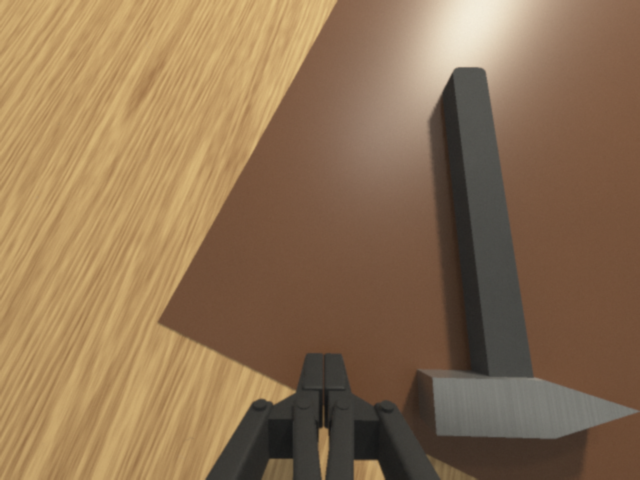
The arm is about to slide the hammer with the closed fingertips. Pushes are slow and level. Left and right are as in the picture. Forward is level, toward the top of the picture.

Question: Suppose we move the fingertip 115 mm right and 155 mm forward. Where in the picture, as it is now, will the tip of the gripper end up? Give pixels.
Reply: (512, 94)

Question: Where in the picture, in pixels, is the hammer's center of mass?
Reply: (498, 373)

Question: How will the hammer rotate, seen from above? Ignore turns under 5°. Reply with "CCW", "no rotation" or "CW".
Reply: CW
